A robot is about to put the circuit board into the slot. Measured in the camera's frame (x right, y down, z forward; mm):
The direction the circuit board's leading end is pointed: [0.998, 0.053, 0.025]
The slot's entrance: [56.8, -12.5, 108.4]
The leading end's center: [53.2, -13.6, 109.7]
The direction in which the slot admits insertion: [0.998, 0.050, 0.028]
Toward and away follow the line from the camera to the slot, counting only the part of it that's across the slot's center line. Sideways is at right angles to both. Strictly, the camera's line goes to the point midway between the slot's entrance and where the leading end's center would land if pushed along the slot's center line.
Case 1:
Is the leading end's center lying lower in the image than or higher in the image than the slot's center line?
higher

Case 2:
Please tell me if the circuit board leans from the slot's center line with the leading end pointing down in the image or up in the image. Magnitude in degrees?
0 degrees

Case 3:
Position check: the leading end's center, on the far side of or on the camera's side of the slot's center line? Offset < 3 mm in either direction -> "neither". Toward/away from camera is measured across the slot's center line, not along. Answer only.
neither
